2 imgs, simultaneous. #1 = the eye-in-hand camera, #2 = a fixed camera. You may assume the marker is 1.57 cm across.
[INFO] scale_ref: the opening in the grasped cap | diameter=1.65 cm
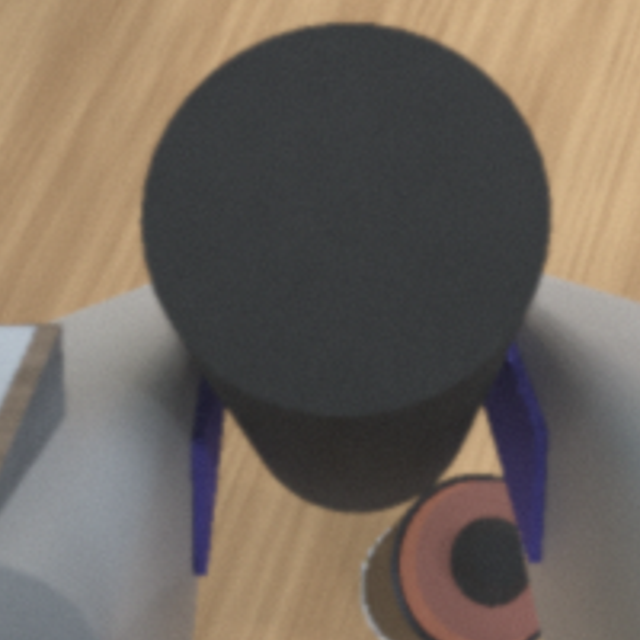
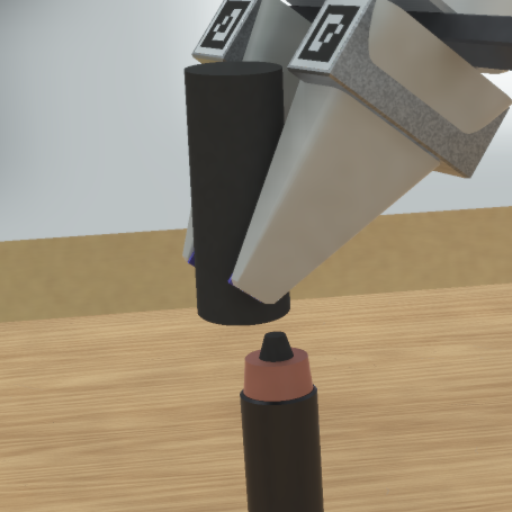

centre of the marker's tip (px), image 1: (499, 558)
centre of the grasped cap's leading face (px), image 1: (359, 392)
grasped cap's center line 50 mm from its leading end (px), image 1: (347, 209)
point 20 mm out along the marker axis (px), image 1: (539, 543)
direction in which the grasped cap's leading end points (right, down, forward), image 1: [-0.04, 0.40, 0.92]
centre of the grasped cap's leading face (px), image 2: (244, 310)
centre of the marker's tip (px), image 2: (275, 334)
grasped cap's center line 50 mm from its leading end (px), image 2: (233, 70)
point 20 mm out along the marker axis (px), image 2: (269, 247)
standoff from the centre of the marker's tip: 10.8 mm
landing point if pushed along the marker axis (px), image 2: (247, 359)
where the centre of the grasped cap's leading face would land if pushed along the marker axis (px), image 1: (354, 413)
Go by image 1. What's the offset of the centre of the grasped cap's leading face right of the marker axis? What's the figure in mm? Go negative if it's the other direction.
-13.2
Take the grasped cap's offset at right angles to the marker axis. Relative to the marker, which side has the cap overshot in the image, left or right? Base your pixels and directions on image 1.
Left
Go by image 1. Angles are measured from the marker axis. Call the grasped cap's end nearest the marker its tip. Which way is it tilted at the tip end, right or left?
right
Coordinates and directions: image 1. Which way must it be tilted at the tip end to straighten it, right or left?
left
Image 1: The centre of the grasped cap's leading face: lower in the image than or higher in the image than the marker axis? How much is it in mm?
higher, 12.3 mm
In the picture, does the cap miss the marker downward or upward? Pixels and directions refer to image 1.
It misses upward in the picture.
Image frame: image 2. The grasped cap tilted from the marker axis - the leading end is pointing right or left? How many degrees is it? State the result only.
left, 1.3°
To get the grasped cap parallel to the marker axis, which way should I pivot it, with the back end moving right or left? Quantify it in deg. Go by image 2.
left, 1.3°
